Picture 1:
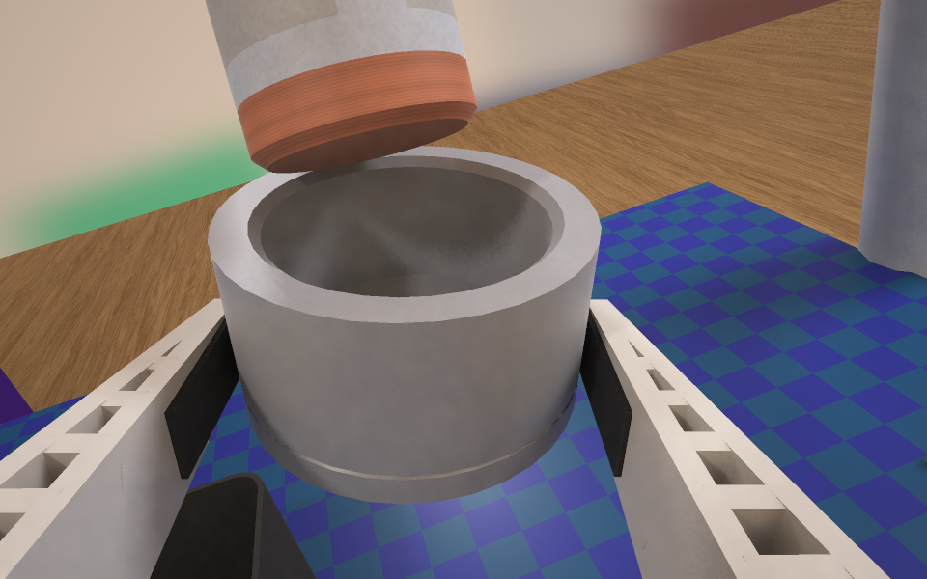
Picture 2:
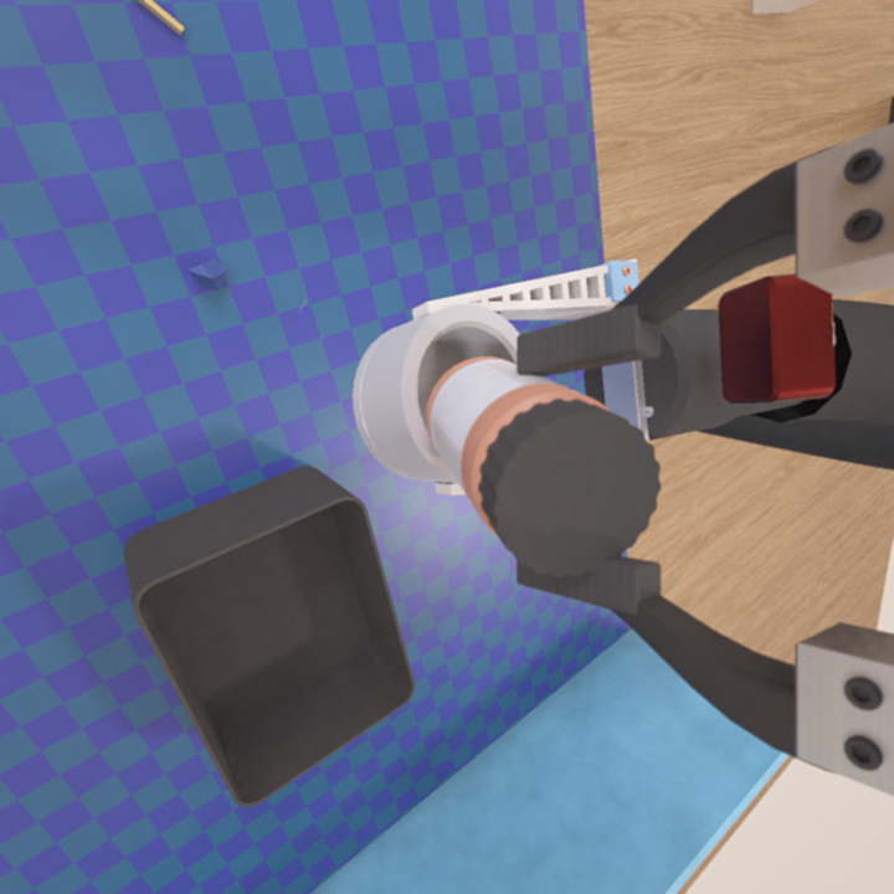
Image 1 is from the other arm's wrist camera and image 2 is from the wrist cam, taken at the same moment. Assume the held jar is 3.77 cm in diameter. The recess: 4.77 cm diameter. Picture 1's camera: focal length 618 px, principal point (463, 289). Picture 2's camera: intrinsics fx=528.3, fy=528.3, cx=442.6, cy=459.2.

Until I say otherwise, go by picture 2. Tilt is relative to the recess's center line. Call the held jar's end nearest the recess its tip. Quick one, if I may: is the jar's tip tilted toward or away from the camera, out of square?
Away
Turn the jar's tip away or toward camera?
toward
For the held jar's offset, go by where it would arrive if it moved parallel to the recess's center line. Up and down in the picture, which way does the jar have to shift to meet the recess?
Up
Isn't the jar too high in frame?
No
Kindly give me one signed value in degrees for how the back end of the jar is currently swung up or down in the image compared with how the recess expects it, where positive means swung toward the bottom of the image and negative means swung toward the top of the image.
+14°
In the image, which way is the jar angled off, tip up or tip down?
Tip up
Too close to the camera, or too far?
Too close.
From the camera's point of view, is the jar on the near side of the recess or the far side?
The near side.
